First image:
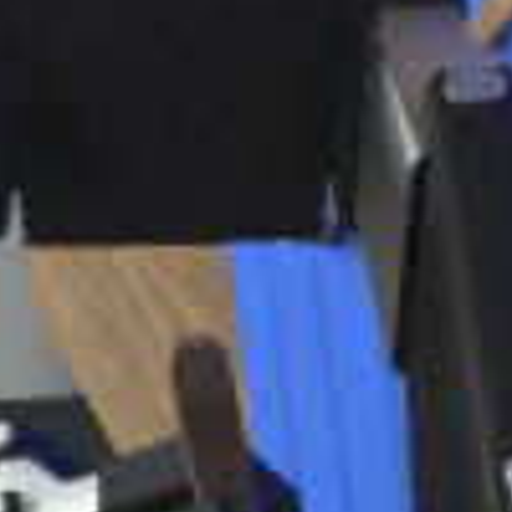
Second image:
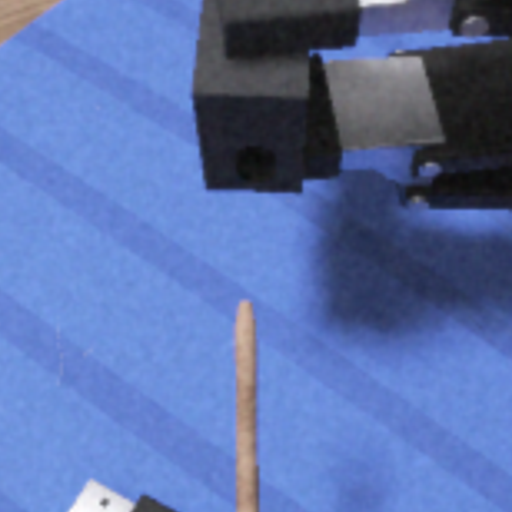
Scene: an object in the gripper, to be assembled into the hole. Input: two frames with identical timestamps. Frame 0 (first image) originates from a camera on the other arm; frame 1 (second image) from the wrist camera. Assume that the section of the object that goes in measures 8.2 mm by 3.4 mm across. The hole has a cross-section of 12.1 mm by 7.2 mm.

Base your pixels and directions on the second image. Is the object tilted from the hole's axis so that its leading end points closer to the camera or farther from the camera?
Closer
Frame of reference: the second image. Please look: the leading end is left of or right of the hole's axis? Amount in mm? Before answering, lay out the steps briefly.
Leading end at (245, 305), hole at (255, 164)
Gap along the axis ≈ 28.4 mm
Pushed straight in, it lands at (255, 154)
Its miss has a component of 1.0 px left
Scale that way ≈ 5.75 px/mm
Offset = 1.0 / 5.75 = 0.2 mm
So: 0.2 mm left
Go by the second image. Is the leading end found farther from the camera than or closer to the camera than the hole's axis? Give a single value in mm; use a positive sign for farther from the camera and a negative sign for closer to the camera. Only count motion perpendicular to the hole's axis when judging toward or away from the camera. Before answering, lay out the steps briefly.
The second image: leading end at (245, 305), hole at (255, 164)
The first image: leading end at (192, 340), hole at (222, 187)
Let g be the gap along the axis, d the offset away from the second image's camera, and s the offset to the right in the second image
s ≈ -0.2 mm
In the second image it looks 22.3 mm out along the axis: 0.85 g + 0.53 d = 22.3
In the first image it looks -3.5 mm across the axis (right is positive): 0.99 d + 0.11 s = -3.5
Solving: g = 28.4 mm, d = -3.5 mm
So: -3.5
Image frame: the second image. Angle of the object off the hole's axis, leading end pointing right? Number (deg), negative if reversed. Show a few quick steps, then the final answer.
Leading end at (245, 305)
30 mm back along its center line: (247, 496)
If it were straight, that would be at (233, 493)
The difference has a component of 14.5 px right
At about 6.64 px/mm, that's 14.5 / 6.64 = 2.2 mm
Its back end leans asin(2.2 / 30) = 4° that way, so its leading end points left
So: -4
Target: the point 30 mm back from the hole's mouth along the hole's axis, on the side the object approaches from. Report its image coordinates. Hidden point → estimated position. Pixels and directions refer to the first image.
(220, 346)
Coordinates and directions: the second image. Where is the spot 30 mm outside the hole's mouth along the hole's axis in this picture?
(245, 322)
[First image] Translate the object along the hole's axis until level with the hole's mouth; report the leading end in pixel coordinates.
(190, 188)
